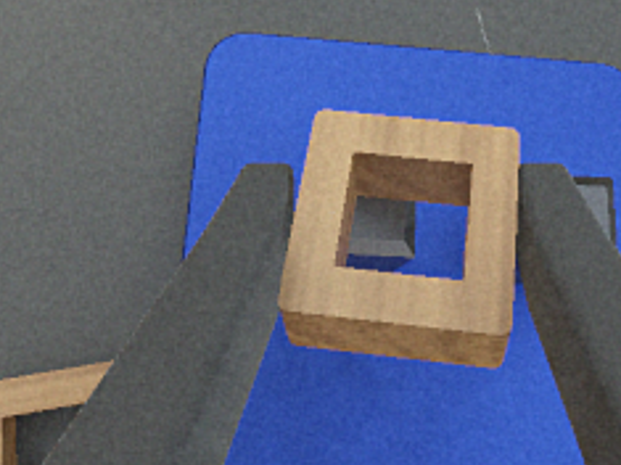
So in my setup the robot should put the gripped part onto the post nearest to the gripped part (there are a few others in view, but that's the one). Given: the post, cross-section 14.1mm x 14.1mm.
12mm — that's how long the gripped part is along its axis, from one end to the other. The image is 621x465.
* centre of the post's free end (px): (372,205)
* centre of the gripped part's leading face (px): (405,254)
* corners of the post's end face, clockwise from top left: (341,169), (406,173), (404,241), (337,237)
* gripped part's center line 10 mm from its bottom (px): (405,221)
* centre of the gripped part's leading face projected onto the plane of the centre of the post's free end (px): (391,264)
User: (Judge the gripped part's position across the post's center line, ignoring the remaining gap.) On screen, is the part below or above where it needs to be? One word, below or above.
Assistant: below
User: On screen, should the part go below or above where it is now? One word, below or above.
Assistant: above
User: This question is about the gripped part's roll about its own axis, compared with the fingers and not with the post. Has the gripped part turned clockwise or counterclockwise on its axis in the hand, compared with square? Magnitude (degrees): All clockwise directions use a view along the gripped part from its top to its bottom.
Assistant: clockwise, 6°
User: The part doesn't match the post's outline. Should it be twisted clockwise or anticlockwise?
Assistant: anticlockwise
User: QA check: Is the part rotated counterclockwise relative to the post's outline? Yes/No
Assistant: No
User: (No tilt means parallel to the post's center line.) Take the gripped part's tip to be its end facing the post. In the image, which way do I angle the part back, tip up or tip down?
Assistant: Tip up
